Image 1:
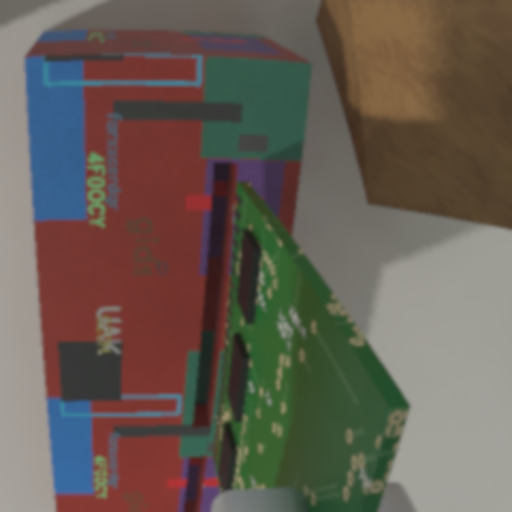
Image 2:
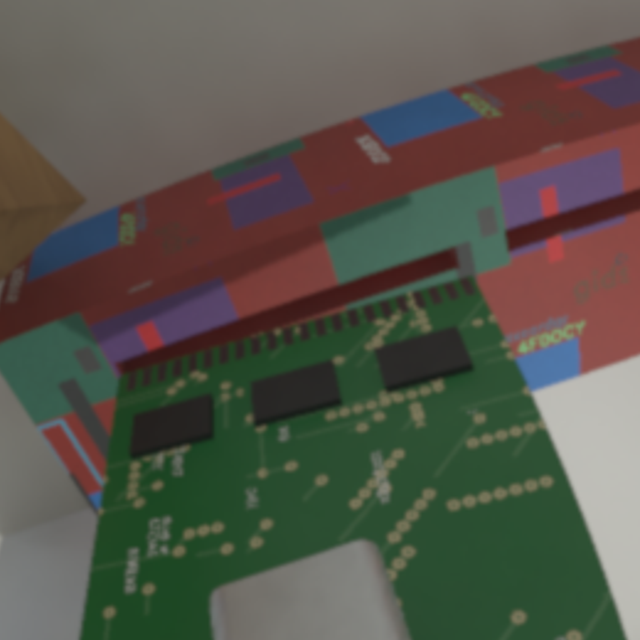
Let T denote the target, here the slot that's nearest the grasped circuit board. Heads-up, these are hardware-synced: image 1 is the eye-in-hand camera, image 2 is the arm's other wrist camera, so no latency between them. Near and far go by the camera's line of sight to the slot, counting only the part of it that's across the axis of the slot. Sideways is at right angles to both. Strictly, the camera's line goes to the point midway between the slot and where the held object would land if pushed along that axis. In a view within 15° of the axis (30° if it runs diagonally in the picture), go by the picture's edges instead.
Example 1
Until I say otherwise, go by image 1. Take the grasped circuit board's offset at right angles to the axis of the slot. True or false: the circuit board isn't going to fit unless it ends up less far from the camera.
True

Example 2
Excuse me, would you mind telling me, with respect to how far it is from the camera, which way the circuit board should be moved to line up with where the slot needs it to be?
Nearer the camera

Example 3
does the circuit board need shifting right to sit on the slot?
no

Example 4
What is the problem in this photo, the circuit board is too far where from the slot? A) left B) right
B

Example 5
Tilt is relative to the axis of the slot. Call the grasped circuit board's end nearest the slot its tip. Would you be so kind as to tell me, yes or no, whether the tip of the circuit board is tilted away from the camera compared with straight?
Yes

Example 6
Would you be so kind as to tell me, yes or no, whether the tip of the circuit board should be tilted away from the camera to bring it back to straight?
No
